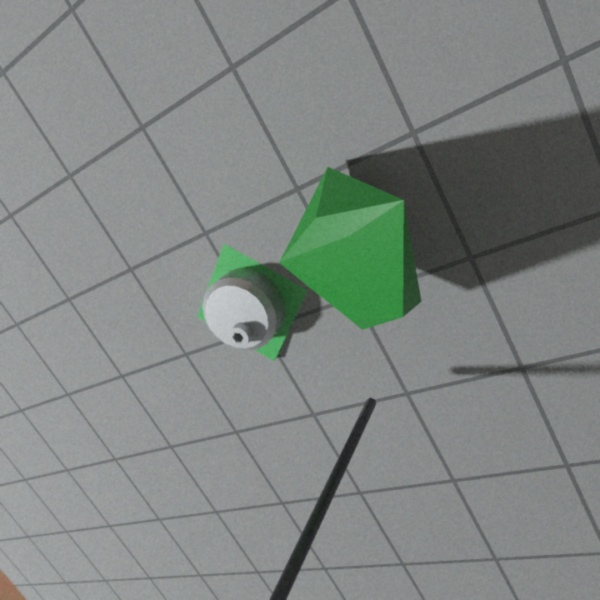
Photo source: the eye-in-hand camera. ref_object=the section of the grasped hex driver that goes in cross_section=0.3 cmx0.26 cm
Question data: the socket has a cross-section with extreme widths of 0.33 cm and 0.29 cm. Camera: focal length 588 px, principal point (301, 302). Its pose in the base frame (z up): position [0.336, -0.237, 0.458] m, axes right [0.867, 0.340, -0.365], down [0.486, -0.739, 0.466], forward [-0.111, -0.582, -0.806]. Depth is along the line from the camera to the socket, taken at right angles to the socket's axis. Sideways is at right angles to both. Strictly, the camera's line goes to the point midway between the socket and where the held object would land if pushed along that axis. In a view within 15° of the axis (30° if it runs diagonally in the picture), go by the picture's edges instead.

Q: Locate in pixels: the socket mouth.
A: (238, 337)
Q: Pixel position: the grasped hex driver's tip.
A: (371, 401)
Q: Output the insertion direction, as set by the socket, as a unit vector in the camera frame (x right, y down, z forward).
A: [0.34, -0.40, 0.85]
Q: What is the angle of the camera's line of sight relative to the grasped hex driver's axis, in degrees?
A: 38.5 degrees
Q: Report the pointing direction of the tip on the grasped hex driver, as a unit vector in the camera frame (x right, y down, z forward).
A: [0.37, -0.43, 0.83]
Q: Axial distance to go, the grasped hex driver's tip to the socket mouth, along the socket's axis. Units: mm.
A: 1.5 mm
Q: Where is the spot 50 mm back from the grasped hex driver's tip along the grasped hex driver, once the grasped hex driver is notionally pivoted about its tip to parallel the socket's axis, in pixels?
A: (318, 526)
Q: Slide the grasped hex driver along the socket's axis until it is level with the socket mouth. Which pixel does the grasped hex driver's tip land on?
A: (372, 398)
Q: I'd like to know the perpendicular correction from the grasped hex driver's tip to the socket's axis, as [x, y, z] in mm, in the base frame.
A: [-44.3, -5.4, 0.4]
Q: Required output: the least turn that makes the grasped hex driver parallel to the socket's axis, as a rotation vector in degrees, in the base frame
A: [-2, 1, 0]
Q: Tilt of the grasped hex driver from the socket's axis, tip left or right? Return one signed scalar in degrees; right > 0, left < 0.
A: 0.8
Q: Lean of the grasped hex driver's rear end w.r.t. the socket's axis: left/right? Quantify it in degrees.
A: Left, 0.8 degrees
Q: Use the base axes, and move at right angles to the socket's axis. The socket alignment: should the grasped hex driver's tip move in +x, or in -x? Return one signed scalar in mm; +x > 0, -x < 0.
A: -44.3
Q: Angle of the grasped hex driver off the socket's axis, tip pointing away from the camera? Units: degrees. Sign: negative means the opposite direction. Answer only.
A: -2.4
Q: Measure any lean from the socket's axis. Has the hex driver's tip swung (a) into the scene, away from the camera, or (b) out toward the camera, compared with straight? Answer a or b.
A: b
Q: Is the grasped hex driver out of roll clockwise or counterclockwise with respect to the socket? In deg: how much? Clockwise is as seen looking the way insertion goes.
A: Can't tell exactly from this view: probably between 23.0 degrees clockwise and 7.0 degrees counterclockwise. I'd look again from closer, or from another side.
